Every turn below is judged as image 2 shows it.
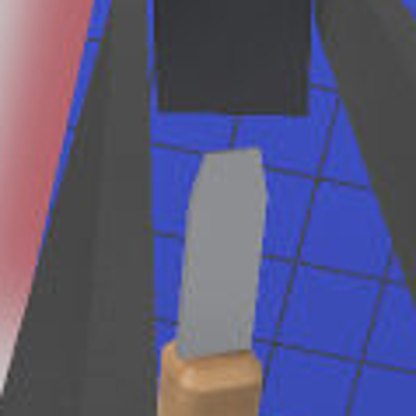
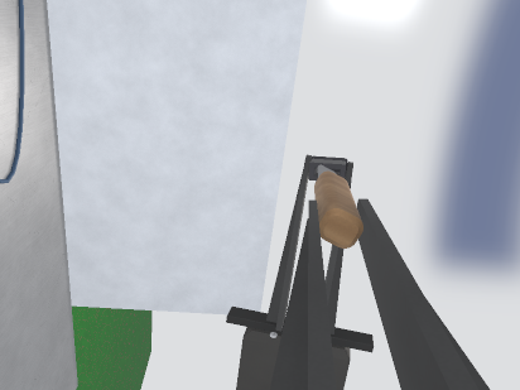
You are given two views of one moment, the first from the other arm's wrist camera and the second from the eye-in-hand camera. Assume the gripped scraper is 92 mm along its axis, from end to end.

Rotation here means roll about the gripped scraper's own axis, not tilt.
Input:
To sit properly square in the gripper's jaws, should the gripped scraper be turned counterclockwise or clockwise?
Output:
counterclockwise

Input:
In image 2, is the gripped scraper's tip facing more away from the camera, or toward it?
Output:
away

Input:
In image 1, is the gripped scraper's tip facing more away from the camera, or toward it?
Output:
toward

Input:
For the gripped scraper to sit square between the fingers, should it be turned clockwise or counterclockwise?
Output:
counterclockwise
